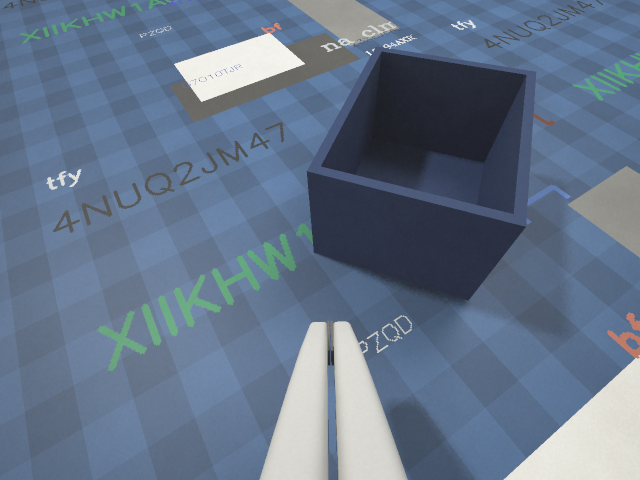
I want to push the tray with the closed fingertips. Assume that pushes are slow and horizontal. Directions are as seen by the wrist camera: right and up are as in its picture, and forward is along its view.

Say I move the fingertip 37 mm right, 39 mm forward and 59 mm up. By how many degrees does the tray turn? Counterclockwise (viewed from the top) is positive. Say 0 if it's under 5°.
0

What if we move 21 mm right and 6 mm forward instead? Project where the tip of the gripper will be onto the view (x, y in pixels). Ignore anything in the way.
[393, 323]

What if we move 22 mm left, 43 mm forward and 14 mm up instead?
[276, 269]

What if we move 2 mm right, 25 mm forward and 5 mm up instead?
[334, 297]

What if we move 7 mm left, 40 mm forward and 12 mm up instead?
[311, 274]
